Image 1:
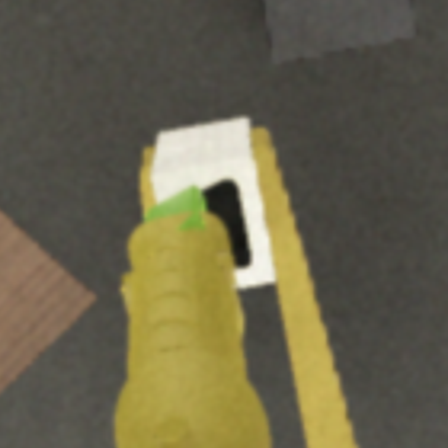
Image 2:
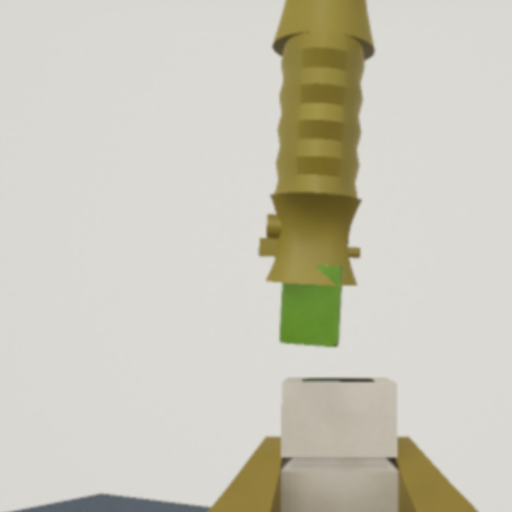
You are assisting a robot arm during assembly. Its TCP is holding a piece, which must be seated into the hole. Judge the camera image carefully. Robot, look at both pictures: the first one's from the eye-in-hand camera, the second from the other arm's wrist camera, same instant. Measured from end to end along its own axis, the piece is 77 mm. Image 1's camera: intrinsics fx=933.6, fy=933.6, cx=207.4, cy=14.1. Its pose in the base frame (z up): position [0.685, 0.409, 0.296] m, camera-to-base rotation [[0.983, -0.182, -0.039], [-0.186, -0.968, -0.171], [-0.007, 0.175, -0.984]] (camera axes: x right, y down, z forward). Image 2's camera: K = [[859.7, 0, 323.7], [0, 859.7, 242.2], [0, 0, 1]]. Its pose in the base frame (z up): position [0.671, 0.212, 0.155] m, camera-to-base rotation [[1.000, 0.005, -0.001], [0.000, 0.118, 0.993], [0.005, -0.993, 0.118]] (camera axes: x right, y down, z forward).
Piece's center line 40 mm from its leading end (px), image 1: [190, 394]
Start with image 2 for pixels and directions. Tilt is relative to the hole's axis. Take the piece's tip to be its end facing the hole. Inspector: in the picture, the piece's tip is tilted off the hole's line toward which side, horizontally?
Left
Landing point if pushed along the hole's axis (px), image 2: [308, 379]
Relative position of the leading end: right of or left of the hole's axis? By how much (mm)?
Left, 5 mm
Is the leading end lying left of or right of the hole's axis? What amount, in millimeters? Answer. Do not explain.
Left, 5 mm
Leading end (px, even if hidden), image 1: [180, 229]
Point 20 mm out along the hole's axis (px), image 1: [212, 283]
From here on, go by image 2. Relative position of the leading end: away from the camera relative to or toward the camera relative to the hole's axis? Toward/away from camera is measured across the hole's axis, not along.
Away
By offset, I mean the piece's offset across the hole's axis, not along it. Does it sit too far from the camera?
Yes.
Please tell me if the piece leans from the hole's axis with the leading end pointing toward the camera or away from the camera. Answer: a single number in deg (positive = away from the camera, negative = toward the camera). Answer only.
6
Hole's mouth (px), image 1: [213, 228]
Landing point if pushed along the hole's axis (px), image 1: [181, 214]
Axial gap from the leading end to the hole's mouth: 6 mm
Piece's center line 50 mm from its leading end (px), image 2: [324, 33]
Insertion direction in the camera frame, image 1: [0.01, -0.18, 0.98]
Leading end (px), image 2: [308, 341]
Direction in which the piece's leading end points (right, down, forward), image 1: [-0.06, -0.26, 0.96]
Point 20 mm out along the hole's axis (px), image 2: [337, 253]
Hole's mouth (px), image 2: [337, 379]
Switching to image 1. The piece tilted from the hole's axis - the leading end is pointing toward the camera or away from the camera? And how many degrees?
Toward, 5 deg
